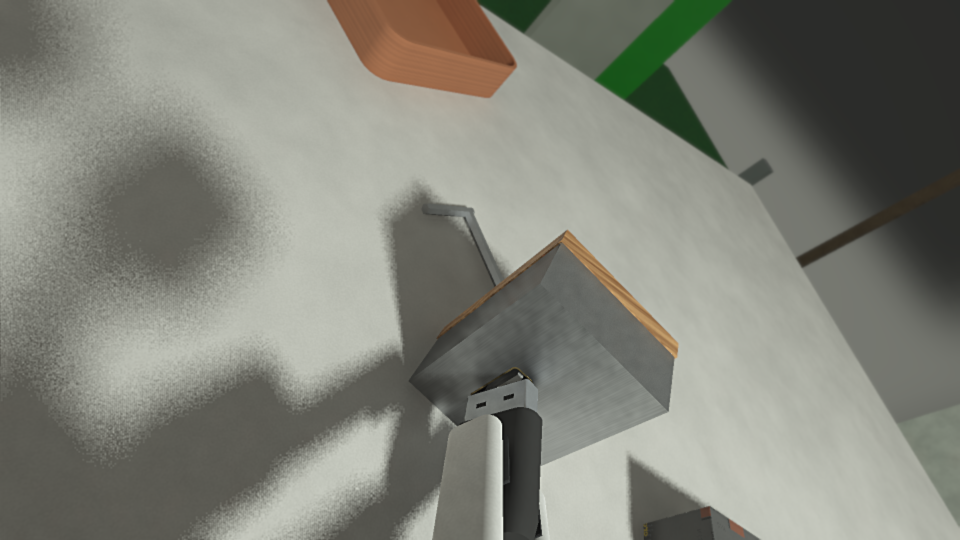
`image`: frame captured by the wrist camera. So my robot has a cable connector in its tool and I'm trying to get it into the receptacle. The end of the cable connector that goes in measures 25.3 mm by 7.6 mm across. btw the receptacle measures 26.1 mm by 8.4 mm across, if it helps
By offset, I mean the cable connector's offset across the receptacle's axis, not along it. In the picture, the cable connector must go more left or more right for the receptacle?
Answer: More left
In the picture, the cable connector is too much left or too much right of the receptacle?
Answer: Too much right
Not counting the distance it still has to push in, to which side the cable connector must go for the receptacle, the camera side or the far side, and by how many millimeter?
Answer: To the far side, 2.8 mm.
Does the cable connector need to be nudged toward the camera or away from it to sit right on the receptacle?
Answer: Away from it
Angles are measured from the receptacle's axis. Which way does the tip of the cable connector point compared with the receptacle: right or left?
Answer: Left
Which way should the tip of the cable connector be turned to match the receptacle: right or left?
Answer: Right
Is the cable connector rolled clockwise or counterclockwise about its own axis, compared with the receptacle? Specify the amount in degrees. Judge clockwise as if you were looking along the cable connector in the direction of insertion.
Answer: clockwise, 17°
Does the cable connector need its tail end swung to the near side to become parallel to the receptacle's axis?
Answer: yes
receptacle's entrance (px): [500, 389]
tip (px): [502, 393]
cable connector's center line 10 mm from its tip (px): [499, 418]
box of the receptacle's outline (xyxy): [470, 367, 533, 410]
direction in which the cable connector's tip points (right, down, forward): [0.12, -0.67, 0.74]
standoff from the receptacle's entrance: 3.6 mm
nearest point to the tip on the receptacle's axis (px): [497, 396]
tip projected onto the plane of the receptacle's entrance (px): [505, 386]
